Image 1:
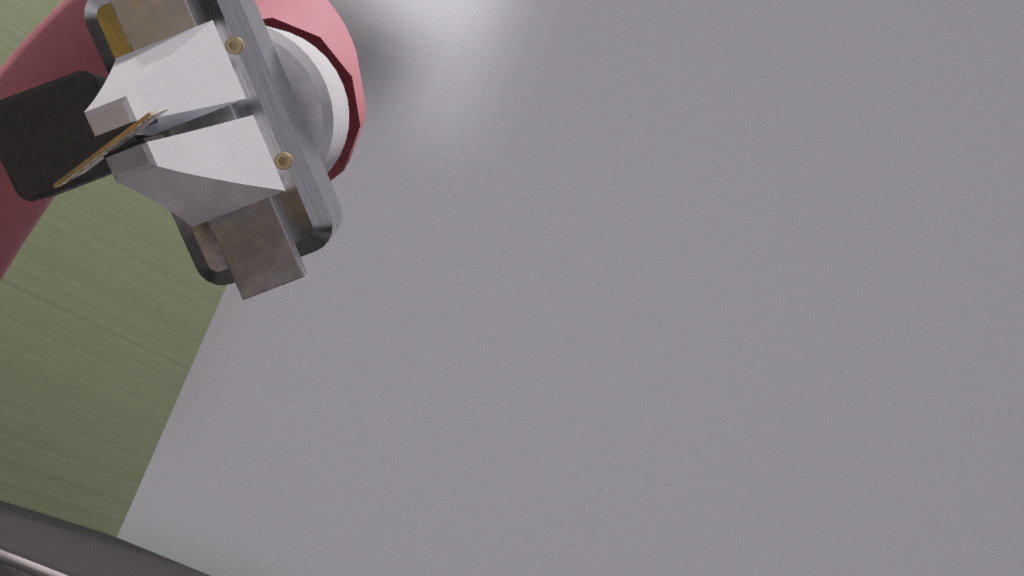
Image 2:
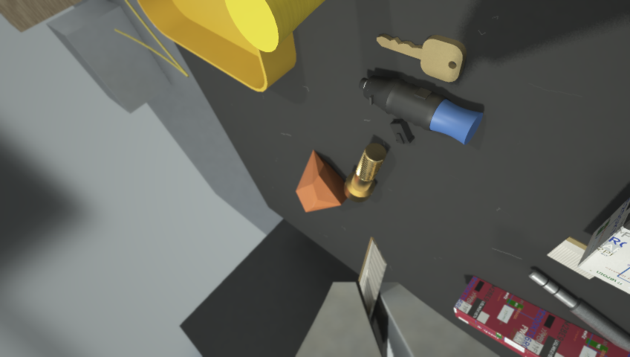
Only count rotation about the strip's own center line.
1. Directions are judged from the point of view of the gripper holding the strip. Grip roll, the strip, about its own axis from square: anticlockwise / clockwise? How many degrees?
16° clockwise
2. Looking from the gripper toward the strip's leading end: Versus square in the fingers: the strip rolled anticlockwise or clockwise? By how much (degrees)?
16° clockwise
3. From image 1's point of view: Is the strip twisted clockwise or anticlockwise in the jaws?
Anticlockwise
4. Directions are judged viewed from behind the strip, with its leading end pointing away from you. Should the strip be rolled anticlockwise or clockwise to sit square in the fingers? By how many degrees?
16° anticlockwise
